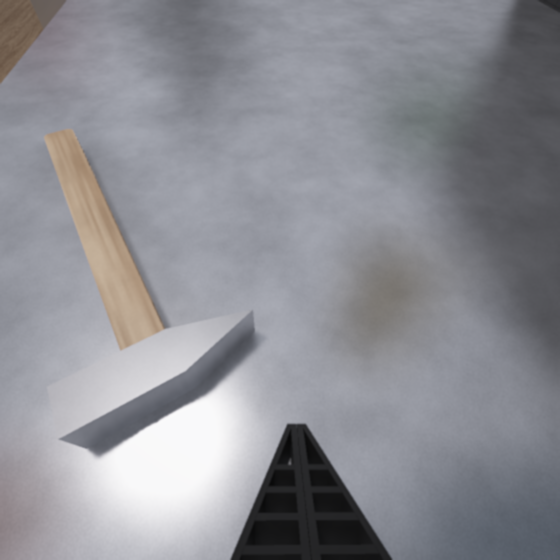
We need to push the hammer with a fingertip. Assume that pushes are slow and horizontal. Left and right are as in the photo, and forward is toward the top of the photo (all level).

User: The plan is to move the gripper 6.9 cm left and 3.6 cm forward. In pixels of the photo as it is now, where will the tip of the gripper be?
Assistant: (153, 357)

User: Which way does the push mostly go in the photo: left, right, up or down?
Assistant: left

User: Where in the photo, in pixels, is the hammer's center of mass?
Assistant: (141, 348)

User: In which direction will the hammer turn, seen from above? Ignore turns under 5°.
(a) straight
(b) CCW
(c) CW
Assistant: a

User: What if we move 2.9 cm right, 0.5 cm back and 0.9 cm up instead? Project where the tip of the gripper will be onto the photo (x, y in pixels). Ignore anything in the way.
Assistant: (370, 448)

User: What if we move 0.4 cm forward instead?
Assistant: (295, 427)
